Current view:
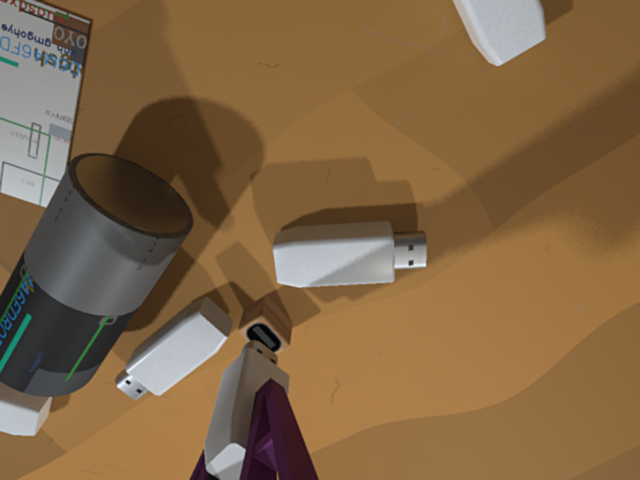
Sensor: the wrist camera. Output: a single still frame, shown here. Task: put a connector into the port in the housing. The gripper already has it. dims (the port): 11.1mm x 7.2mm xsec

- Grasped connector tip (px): (260, 354)
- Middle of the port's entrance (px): (263, 338)
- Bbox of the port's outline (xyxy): [246, 323, 280, 353]
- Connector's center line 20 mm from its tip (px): (252, 401)
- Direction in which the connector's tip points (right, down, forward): [0.00, -0.38, 0.92]
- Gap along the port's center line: 9 mm
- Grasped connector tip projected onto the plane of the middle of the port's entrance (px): (263, 336)
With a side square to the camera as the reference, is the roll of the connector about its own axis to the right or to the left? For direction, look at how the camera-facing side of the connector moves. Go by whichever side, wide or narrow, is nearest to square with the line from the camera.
Right
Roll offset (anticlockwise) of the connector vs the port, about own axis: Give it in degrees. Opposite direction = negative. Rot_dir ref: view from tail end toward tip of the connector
11
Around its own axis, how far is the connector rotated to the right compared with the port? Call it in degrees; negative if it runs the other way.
-11
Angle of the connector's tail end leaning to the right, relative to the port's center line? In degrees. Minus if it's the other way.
1
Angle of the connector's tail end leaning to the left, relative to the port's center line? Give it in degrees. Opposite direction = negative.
-1
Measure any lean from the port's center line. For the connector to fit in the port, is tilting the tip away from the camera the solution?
No
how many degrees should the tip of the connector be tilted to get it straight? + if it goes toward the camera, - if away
+4°
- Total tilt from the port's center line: 4 deg
